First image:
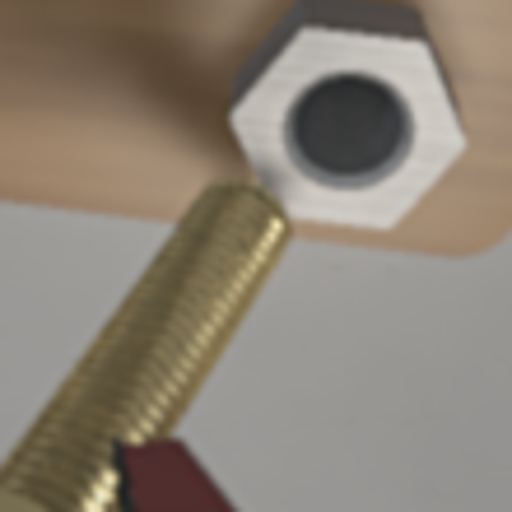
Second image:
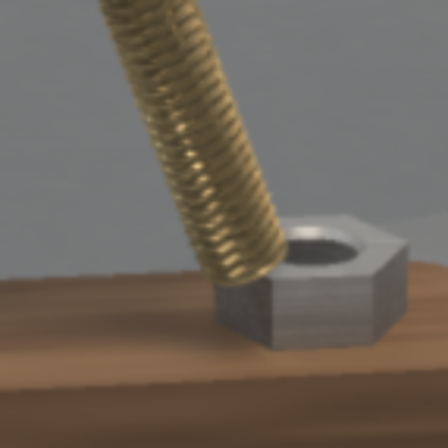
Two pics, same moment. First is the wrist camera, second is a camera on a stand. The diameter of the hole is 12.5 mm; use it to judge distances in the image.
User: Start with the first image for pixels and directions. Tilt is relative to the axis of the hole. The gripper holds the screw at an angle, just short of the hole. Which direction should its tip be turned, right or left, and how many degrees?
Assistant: Left, 19 degrees

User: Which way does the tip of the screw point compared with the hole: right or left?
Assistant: Right

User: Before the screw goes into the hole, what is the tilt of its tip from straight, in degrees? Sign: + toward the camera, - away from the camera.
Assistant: +5°

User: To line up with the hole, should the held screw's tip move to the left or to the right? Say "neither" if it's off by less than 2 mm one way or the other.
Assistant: right

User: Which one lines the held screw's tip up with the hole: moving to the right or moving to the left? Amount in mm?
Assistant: right, 11.6 mm

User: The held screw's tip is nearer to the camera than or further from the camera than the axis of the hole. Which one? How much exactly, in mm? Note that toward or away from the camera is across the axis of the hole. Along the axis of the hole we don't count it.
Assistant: further, 9.4 mm

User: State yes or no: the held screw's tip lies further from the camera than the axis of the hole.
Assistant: yes
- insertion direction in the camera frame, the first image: [0.19, -0.40, 0.90]
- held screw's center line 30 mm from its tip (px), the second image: [171, 64]
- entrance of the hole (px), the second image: [311, 246]
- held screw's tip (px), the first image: [244, 220]
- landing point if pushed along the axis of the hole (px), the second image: [245, 279]
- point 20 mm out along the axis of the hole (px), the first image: [355, 220]
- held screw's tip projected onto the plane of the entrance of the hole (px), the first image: [245, 209]
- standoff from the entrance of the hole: 2.5 mm
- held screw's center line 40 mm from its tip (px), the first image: [92, 444]
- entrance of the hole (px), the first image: [348, 131]
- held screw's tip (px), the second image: [245, 261]
